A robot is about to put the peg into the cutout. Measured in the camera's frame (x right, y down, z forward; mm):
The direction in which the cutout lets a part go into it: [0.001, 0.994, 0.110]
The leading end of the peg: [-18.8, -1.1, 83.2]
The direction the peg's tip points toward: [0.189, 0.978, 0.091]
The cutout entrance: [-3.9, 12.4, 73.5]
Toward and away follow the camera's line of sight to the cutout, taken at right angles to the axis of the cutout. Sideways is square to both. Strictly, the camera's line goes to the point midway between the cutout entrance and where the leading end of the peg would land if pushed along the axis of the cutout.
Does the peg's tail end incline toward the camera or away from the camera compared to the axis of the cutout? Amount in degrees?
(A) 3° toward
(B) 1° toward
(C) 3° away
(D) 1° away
C

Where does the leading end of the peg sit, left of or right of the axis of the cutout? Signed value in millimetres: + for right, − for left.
-13

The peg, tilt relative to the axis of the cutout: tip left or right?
right

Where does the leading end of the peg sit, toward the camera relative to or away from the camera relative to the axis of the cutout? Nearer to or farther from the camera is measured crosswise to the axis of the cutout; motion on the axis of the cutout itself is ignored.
away
